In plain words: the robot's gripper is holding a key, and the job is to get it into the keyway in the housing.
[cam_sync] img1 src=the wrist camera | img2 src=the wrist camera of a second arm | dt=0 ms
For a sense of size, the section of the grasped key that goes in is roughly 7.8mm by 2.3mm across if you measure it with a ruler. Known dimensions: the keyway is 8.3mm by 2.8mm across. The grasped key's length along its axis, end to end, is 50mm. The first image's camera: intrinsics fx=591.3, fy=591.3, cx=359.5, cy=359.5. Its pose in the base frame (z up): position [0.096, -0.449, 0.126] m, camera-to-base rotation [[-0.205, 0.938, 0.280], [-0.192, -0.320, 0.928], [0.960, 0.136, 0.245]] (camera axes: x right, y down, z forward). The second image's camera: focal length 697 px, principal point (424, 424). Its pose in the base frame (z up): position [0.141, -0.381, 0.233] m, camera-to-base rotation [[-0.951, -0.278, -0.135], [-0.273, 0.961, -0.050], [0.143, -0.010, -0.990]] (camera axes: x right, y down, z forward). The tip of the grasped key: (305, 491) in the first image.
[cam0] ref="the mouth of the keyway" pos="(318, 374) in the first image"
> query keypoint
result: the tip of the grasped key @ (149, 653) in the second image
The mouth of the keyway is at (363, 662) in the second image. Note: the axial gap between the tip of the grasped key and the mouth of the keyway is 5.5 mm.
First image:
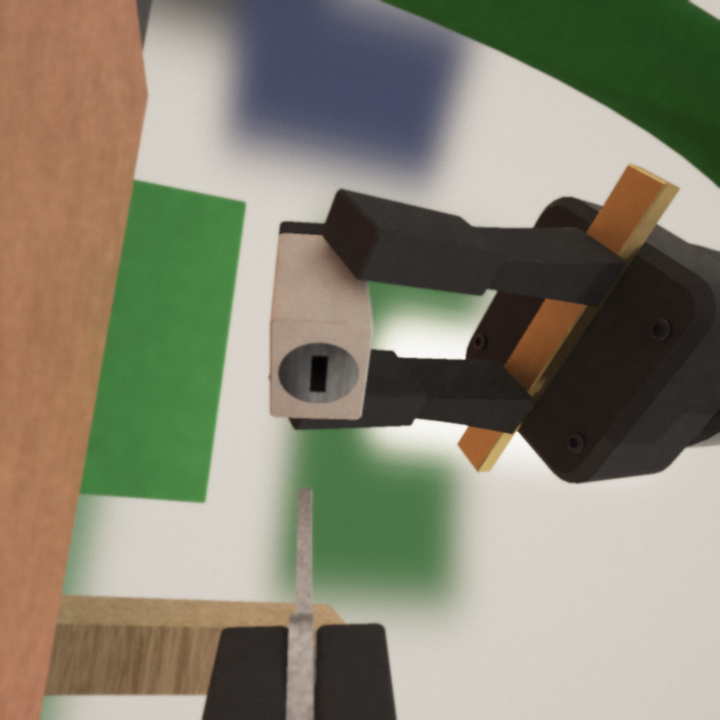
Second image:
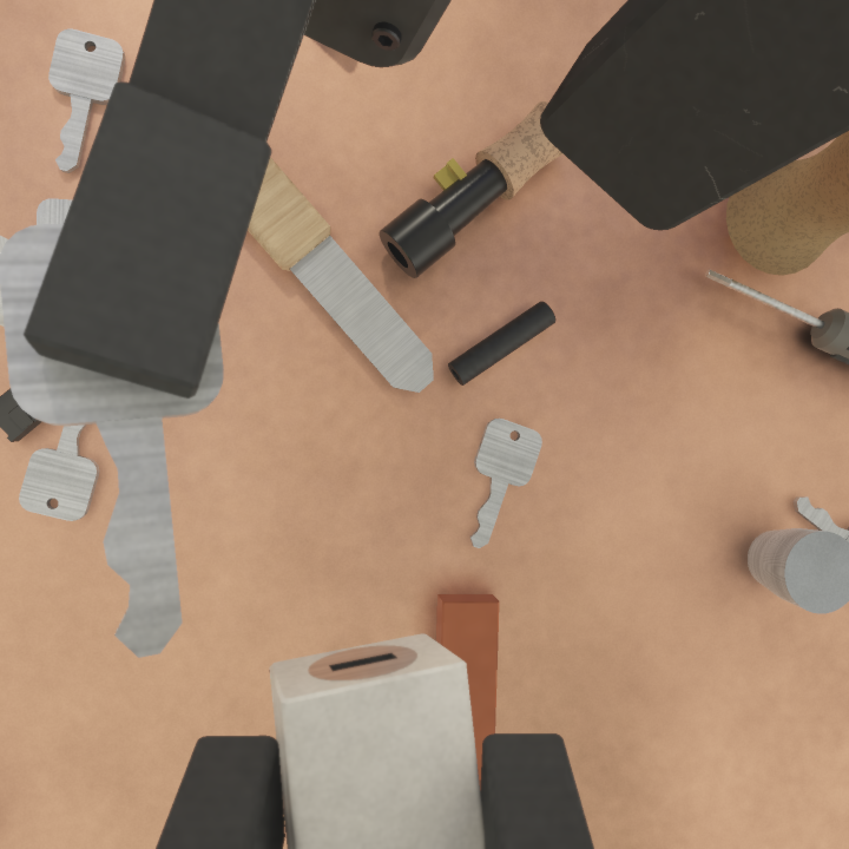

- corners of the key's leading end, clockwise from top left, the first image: (298, 487), (311, 487), (311, 495), (299, 495)
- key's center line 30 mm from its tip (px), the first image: (303, 654)
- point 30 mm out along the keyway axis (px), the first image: (319, 525)
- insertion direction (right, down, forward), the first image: [-0.06, -0.64, 0.77]
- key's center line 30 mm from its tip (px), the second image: (124, 398)
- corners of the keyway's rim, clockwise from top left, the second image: (328, 665), (392, 653), (397, 658), (332, 671)
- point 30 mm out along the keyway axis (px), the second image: (338, 425)
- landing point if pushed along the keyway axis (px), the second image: (153, 701)
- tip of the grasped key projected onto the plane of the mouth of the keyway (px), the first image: (305, 468)
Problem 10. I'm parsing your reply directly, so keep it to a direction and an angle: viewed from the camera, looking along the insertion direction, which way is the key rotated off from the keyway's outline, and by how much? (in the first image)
counterclockwise 4°
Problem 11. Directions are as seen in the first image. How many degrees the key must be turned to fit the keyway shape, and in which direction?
4° clockwise
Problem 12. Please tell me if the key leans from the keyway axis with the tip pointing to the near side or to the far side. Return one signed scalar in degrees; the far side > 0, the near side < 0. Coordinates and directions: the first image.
0
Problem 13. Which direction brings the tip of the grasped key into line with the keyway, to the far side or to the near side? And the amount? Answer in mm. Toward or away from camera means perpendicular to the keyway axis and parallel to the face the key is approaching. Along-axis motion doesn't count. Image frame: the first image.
near side, 24.7 mm
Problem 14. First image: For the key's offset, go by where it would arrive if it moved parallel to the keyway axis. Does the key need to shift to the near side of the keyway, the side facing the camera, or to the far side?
near
